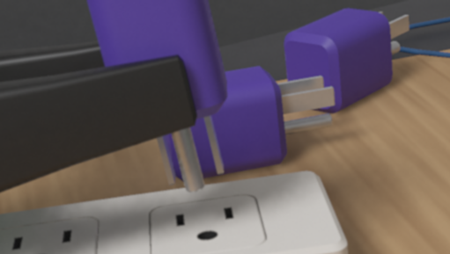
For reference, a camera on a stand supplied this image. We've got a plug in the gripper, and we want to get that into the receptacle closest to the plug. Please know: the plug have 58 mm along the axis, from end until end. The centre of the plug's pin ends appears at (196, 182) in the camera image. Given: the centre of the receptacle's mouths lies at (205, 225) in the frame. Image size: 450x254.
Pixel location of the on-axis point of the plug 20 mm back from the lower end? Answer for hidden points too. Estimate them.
(177, 106)
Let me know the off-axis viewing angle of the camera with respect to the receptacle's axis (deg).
64
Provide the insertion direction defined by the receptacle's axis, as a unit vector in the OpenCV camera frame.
[0.10, 0.89, 0.44]
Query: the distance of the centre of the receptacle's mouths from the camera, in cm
26.3 cm
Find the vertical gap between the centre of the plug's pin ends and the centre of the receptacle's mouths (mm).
11.6
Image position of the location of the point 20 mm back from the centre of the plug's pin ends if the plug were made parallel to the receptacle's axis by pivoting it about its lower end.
(185, 107)
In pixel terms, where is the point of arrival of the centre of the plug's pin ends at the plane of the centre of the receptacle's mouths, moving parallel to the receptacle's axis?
(202, 223)
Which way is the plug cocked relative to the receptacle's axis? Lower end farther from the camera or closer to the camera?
Closer
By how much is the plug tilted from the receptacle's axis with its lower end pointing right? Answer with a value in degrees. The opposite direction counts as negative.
6
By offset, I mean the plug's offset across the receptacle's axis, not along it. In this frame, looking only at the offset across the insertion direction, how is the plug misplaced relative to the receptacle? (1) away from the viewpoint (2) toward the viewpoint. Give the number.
1
